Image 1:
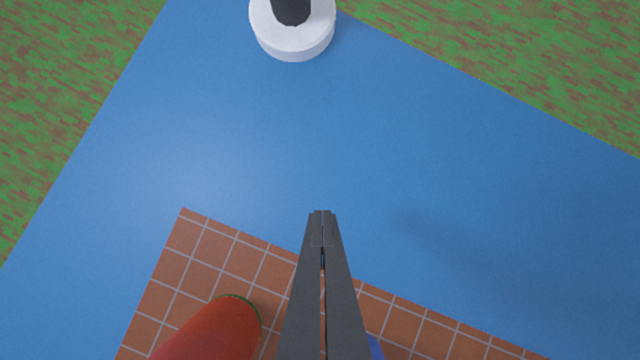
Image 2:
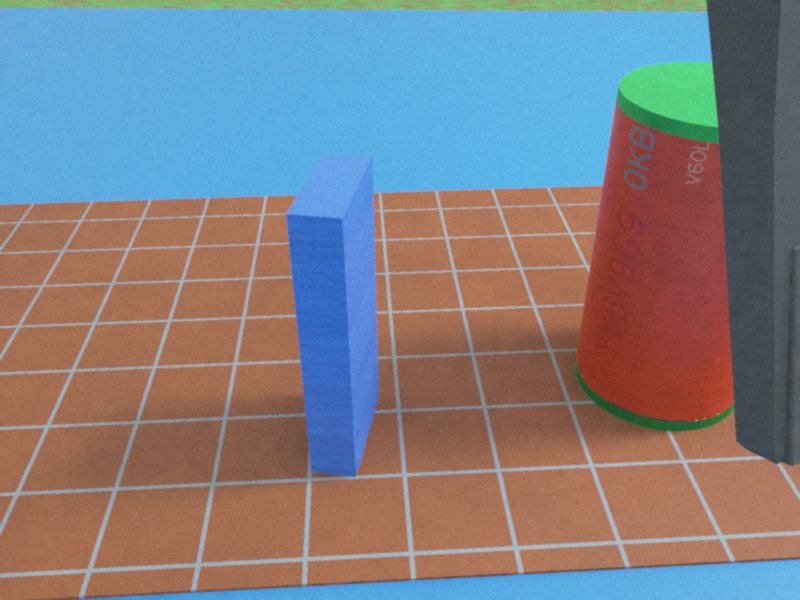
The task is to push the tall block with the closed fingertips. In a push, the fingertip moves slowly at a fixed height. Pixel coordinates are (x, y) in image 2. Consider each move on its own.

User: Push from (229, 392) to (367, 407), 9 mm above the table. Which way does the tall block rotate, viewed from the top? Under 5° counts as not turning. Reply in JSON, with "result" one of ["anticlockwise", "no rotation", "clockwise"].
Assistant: {"result": "clockwise"}

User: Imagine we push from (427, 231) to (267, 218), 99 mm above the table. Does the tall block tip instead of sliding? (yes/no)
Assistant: yes

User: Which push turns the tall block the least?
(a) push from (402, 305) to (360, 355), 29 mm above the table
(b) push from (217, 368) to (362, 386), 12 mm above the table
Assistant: (a)

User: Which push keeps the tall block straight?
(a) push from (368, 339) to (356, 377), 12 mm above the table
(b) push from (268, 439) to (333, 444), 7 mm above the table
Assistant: (a)
